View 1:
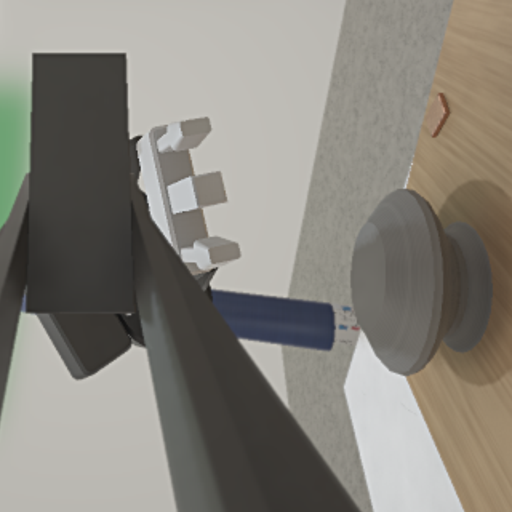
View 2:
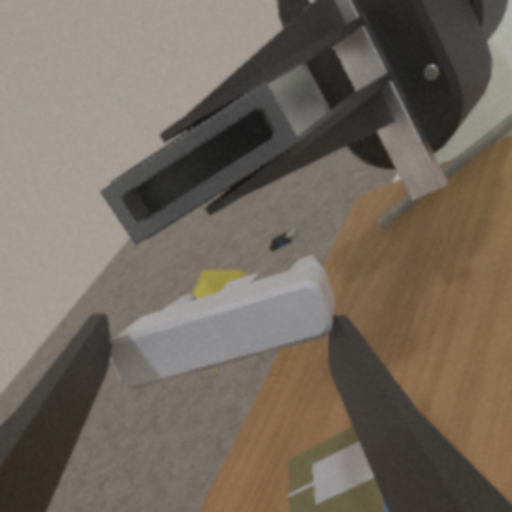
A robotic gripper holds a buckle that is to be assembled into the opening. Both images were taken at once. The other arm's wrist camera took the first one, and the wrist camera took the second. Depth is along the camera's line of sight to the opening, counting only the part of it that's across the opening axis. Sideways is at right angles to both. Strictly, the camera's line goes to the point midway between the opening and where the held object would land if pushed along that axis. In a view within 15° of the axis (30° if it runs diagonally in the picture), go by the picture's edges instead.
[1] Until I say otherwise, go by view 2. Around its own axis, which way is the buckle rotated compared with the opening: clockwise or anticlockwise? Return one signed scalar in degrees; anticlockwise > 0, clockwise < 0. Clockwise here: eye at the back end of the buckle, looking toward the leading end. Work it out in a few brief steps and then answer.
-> Across its leading end, its midline runs from (244, 276) to (254, 306)
Matched to the opening, that would run from (241, 277) to (257, 304)
So it's rolled about 12° clockwise
=> -12

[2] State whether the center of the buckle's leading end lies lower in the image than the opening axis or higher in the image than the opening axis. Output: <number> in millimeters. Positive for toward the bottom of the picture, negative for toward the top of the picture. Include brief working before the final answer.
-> Leading end at (249, 291), opening at (197, 167)
Gap along the axis ≈ 3.1 mm
Pushed straight in, it lands at (249, 288)
Its miss has a component of 120.6 px toward the bottom of the picture
Scale that way ≈ 4.31 px/mm
Offset = 120.6 / 4.31 = 28.0 mm
=> 28.0

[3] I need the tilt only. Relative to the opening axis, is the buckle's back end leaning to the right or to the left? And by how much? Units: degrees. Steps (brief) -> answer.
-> Leading end at (249, 291)
30 mm back along its center line: (221, 328)
If it were straight, that would be at (250, 332)
The difference has a component of 29.1 px to the left
At about 5.35 px/mm, that's 29.1 / 5.35 = 5.4 mm
Its back end leans asin(5.4 / 30) = 10° that way, so its leading end points to the right
=> 10° left

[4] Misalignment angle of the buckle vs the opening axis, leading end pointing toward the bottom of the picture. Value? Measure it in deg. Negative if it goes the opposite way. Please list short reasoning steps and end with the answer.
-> Leading end at (249, 291)
30 mm back along its center line: (221, 328)
If it were straight, that would be at (250, 332)
The difference has a component of 3.0 px toward the top of the picture
At about 5.09 px/mm, that's 3.0 / 5.09 = 0.6 mm
Its back end leans asin(0.6 / 30) = 1° that way, so its leading end points toward the bottom of the picture
=> 1

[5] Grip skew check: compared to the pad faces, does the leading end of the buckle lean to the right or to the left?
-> Right

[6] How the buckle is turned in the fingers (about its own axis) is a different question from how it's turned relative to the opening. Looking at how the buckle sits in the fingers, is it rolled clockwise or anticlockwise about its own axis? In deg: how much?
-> 21° anticlockwise
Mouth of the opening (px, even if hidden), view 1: (79, 205)
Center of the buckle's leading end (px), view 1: (210, 188)
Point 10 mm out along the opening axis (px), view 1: (79, 214)
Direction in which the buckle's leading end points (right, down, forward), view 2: [0.21, -0.28, 0.94]
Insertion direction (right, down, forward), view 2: [0.03, -0.30, 0.95]
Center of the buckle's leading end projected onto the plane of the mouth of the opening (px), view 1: (213, 185)

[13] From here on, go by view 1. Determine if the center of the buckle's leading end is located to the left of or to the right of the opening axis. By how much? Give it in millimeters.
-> 24.3 mm right

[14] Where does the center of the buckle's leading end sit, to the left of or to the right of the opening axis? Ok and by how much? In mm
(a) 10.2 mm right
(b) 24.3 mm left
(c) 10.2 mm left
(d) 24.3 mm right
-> d

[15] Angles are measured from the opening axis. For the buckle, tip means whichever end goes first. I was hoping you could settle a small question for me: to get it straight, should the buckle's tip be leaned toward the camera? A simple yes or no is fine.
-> No
